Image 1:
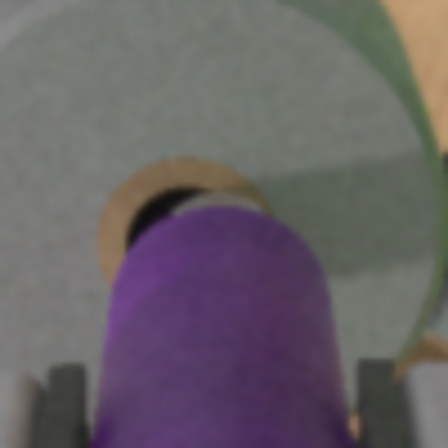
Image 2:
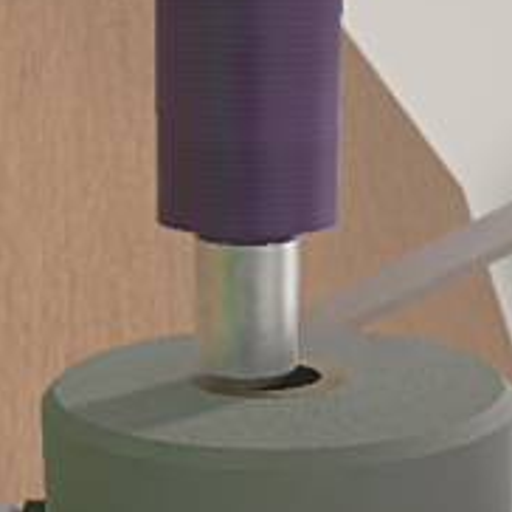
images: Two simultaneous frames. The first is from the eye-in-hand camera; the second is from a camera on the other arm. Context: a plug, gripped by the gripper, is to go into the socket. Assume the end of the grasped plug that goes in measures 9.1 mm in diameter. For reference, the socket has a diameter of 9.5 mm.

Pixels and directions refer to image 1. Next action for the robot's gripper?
Tilt the plug's back end 2 degrees farther from the camera, pivoting on its leading end. Move the plug 2.5 mm left. Then guide it straight in.
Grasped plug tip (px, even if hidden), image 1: (219, 243)
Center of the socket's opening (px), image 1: (187, 243)
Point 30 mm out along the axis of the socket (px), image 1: (181, 424)
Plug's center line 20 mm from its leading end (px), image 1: (221, 344)
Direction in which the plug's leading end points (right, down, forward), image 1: [-0.04, -0.24, 0.97]
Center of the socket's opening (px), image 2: (268, 376)
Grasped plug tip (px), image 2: (245, 377)
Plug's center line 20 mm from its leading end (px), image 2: (247, 149)
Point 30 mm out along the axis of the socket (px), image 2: (264, 30)
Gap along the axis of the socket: 0.3 mm
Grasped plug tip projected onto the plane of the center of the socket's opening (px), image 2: (245, 381)
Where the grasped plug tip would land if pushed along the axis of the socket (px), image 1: (219, 242)
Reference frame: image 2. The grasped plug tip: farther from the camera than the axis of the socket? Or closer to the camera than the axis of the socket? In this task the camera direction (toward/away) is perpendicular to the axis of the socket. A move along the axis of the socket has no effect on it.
Closer
